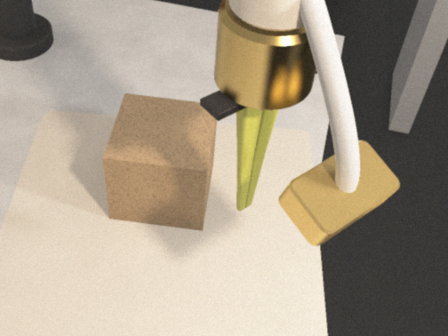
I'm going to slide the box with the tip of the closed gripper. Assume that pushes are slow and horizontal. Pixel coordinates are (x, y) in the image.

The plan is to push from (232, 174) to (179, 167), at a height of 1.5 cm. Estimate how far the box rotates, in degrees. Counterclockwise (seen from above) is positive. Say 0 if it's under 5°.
18
